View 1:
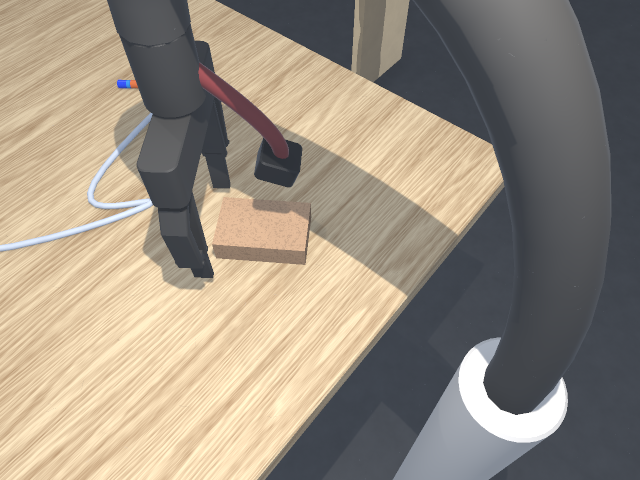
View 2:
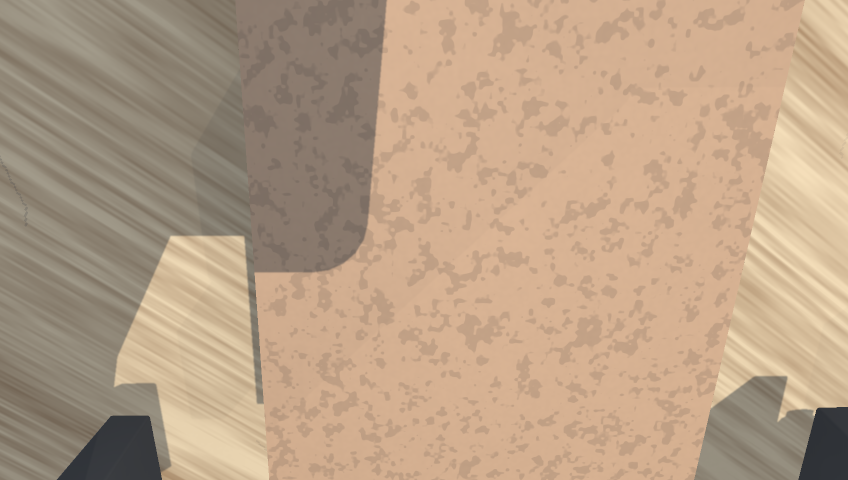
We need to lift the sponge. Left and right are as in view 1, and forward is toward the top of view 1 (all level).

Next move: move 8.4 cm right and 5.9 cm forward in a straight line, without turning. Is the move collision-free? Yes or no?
No
